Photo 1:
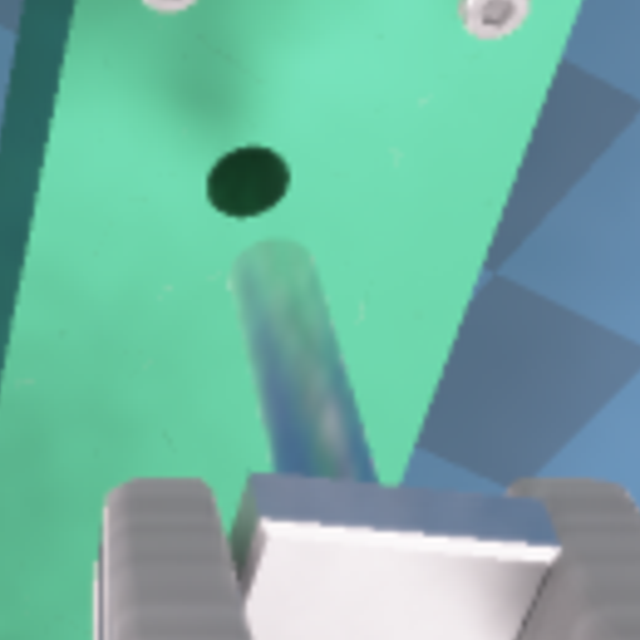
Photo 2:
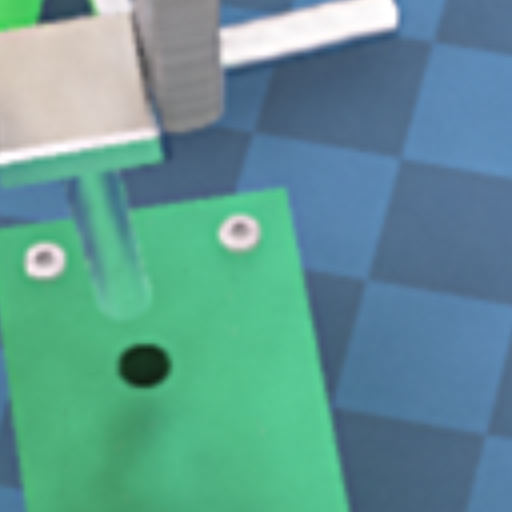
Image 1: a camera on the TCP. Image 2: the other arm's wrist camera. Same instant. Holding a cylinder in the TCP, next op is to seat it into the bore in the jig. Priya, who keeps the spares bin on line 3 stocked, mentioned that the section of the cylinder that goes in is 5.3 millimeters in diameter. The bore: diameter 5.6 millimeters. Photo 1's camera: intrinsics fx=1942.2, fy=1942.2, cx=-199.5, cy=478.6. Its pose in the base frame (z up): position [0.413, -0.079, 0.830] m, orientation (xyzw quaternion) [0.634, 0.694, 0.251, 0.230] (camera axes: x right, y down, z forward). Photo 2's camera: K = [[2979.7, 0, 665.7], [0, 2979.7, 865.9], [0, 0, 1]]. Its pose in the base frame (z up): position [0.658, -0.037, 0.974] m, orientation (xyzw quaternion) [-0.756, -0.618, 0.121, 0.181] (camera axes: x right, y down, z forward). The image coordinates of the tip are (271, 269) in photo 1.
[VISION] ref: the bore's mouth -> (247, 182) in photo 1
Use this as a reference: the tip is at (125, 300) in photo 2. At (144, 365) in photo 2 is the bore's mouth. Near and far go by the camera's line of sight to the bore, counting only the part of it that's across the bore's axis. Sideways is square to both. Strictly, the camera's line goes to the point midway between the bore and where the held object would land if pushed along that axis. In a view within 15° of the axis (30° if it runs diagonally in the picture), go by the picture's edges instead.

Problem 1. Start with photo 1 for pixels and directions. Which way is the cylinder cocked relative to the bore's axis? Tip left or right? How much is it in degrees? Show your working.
Tip at (271, 269)
30 mm back along its center line: (358, 603)
If it were straight, that would be at (382, 602)
The difference has a component of 23.3 px left
At about 20.55 px/mm, that's 23.3 / 20.55 = 1.1 mm
Its back end leans asin(1.1 / 30) = 2° that way, so its tip points right
Answer: Right, 2°

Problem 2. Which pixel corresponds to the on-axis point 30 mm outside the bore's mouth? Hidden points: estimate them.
(344, 469)

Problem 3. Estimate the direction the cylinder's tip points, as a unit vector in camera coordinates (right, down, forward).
[0.04, -0.64, 0.77]

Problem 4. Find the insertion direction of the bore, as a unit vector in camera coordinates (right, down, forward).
[0.00, -0.64, 0.77]

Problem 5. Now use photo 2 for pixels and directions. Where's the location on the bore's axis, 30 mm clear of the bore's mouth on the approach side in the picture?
(106, 180)

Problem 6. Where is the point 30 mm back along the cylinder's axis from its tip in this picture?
(71, 105)

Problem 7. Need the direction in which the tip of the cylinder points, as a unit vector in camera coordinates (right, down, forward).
[0.00, 0.41, 0.91]

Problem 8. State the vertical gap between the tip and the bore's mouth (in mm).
10.9 mm

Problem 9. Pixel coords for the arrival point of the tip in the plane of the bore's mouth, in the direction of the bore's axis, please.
(138, 364)

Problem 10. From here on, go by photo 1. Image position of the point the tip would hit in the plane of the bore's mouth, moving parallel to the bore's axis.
(240, 177)

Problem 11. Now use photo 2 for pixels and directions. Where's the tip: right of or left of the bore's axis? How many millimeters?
Left, 0.5 mm
